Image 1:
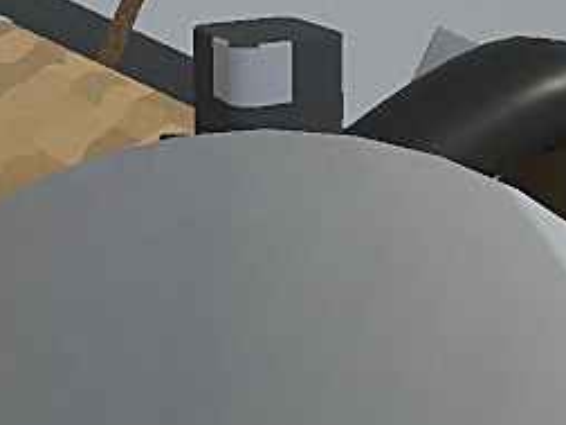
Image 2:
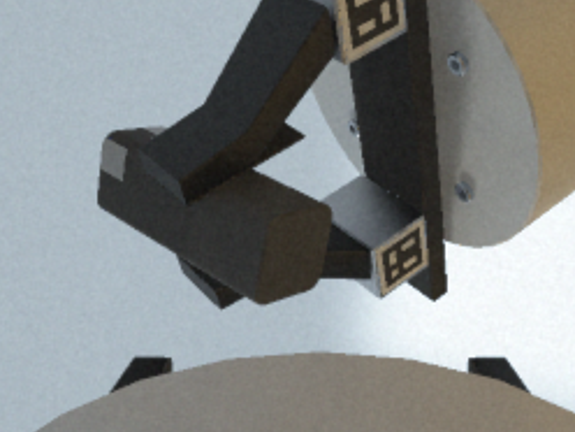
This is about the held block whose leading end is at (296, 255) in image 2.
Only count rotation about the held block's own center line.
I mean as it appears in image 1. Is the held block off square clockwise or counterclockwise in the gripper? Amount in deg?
Counterclockwise, 27.6°
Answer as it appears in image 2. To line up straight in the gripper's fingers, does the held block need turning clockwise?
No
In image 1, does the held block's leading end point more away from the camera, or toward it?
Away
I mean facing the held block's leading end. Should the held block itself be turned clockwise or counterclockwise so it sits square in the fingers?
Counterclockwise
